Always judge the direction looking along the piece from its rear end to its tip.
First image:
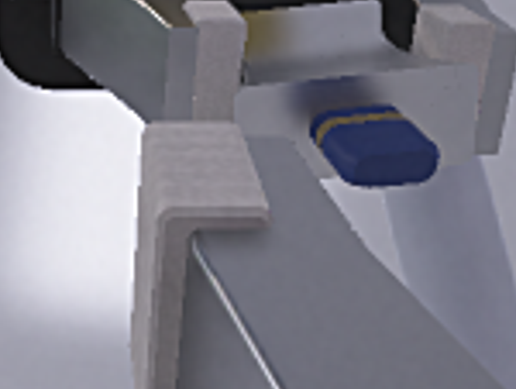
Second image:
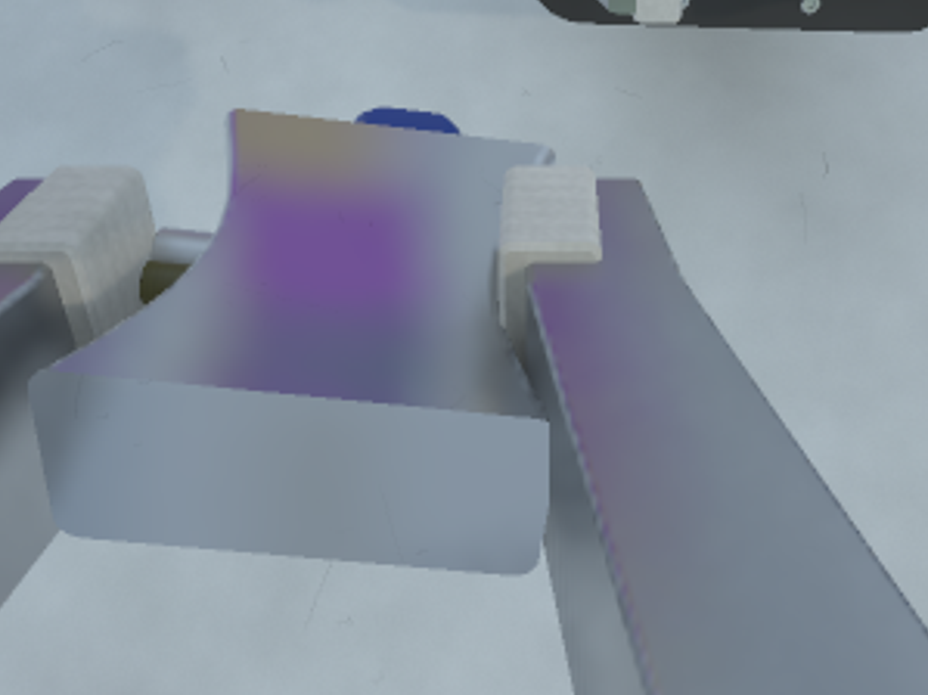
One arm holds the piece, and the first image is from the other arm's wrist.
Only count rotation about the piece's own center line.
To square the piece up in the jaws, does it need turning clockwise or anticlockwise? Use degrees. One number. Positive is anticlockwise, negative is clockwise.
7
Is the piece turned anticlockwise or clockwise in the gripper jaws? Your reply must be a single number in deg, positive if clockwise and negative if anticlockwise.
7
